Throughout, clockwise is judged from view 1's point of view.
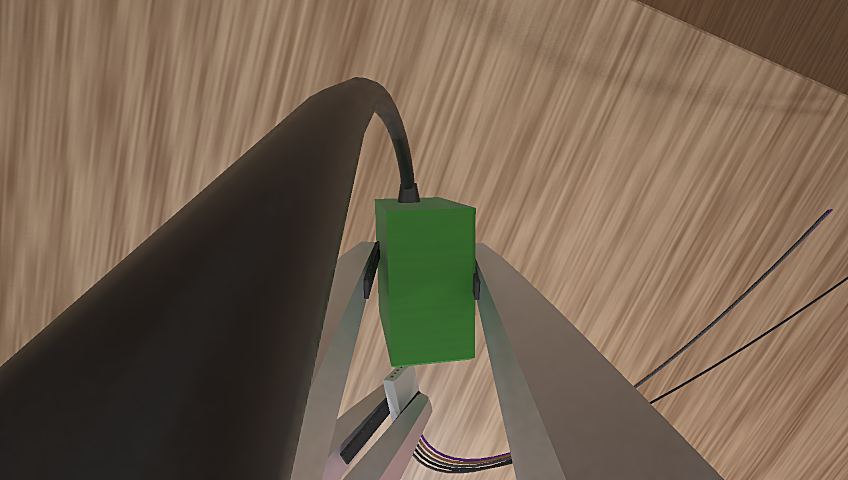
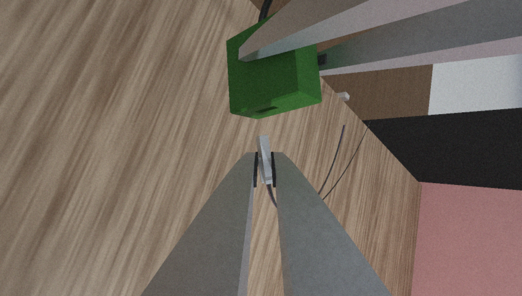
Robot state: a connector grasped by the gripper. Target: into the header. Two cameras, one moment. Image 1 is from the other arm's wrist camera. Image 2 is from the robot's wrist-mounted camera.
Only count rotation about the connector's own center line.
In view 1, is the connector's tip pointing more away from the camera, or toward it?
toward

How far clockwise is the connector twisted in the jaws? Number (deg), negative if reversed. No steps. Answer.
-11
